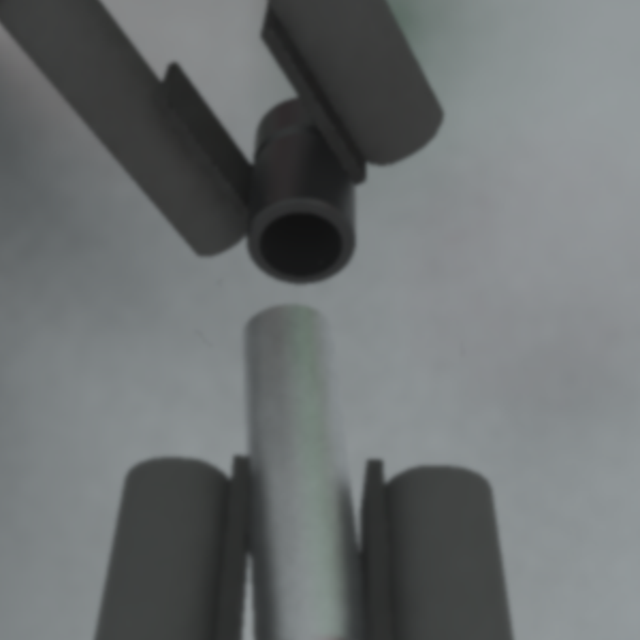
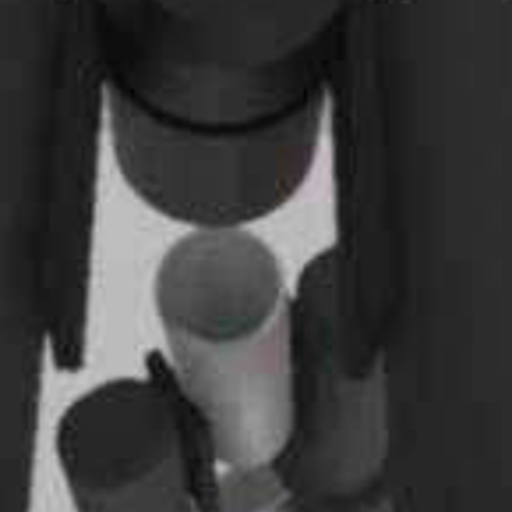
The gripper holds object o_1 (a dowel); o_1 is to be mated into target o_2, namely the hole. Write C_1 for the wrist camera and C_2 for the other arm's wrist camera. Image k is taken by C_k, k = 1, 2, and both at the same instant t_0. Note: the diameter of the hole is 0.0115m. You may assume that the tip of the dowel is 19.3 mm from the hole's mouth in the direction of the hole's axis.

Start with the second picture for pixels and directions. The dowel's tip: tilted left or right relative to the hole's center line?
Left
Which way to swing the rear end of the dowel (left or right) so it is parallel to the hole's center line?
Left
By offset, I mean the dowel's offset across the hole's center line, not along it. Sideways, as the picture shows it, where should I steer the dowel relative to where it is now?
Further left
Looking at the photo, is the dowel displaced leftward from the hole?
No
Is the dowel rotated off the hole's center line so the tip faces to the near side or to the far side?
Near side
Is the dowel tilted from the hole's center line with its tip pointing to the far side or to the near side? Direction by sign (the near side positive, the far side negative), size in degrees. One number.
3
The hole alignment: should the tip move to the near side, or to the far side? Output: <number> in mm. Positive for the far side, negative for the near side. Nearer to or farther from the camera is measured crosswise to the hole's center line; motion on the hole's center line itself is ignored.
4
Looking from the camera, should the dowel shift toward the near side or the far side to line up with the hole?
Far side
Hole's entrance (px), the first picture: (300, 245)
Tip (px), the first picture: (287, 333)
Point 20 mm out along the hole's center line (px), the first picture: (296, 357)
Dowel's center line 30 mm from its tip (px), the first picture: (303, 549)
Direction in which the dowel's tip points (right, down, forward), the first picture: [-0.04, -0.85, 0.52]
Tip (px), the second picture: (219, 284)
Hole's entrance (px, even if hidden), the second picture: (214, 135)
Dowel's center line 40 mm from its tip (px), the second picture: (240, 410)
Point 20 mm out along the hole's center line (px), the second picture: (209, 247)
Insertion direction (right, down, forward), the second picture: [-0.01, -0.52, -0.85]
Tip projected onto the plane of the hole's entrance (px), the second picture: (225, 180)
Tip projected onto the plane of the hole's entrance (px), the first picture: (292, 225)
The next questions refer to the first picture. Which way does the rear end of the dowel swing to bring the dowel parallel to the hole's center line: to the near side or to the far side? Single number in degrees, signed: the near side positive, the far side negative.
0
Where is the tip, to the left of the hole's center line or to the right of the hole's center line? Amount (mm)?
Left, 1 mm
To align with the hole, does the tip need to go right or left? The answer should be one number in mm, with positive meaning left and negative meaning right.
-1
